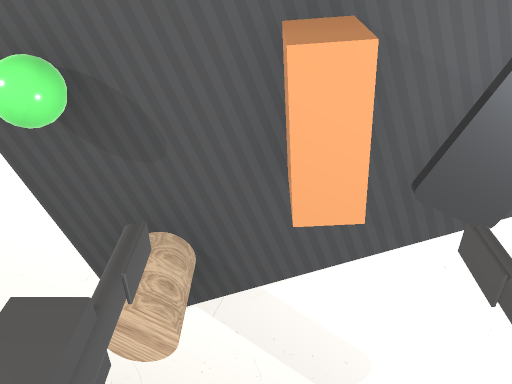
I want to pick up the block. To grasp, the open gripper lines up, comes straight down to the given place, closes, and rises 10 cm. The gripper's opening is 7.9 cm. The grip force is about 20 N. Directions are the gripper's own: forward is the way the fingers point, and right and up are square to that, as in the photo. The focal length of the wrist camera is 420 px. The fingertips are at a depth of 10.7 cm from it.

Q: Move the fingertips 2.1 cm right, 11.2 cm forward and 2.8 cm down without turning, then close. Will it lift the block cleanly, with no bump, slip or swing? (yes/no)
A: no

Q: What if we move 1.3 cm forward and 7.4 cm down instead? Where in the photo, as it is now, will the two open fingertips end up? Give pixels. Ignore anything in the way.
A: [185, 371] and [398, 373]

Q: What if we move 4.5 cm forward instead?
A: [179, 155] and [409, 155]
